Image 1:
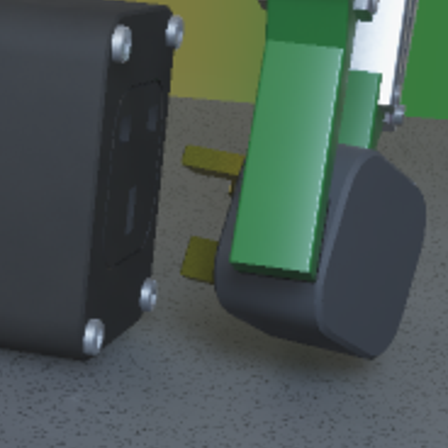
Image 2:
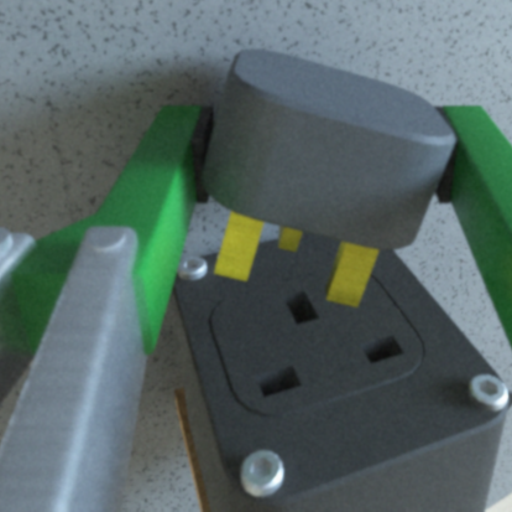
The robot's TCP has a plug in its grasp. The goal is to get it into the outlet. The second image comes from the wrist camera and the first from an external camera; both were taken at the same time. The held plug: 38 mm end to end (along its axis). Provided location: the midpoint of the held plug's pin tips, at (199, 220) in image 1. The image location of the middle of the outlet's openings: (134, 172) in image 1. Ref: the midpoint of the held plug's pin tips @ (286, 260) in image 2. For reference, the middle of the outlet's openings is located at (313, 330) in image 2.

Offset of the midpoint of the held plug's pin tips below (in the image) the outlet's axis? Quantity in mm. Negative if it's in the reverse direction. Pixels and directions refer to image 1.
7.6
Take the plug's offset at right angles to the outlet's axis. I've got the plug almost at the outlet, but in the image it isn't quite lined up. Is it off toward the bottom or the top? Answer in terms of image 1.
bottom
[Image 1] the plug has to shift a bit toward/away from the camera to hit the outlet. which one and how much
toward, 4.2 mm
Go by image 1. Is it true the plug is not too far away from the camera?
No
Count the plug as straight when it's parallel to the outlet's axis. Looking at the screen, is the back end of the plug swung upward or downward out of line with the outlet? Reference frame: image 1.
downward
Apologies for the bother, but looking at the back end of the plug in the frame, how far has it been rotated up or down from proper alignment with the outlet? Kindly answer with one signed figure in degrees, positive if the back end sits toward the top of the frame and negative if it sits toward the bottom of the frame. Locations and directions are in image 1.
-4°
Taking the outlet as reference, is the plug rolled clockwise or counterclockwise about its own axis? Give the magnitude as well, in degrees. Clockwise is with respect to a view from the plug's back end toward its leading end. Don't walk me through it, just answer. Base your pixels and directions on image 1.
21° clockwise
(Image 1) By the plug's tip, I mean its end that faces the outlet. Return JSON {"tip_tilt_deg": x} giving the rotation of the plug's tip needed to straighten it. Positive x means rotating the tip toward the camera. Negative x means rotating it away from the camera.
{"tip_tilt_deg": 17}
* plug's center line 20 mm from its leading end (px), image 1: (289, 239)
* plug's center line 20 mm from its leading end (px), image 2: (313, 175)
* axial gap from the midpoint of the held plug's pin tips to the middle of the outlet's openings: 13.1 mm
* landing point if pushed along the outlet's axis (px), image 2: (287, 308)
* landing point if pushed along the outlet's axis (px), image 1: (134, 211)
